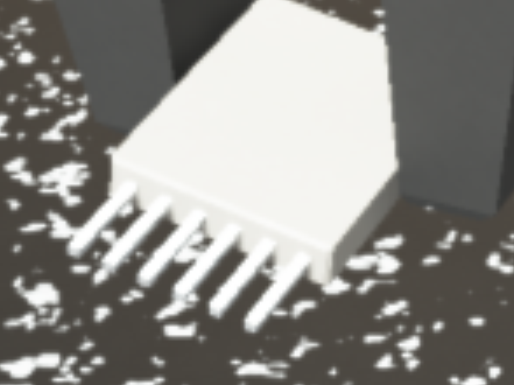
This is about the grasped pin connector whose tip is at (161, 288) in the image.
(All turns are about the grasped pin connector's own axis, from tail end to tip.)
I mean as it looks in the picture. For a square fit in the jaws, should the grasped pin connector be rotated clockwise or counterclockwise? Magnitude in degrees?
11.2° counterclockwise
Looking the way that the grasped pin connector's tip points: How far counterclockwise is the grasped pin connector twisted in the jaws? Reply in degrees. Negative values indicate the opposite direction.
11.2
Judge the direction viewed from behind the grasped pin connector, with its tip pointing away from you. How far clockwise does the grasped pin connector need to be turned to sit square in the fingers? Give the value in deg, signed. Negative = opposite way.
11.2
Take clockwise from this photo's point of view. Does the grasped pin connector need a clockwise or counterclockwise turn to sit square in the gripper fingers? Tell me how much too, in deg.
11.2° counterclockwise
